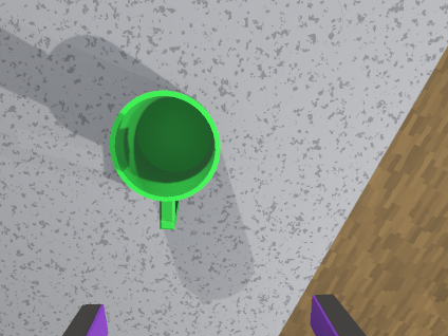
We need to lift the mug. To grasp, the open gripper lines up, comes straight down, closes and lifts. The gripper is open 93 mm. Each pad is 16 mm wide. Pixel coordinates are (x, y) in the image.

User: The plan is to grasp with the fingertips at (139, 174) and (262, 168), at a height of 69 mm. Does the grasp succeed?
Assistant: No
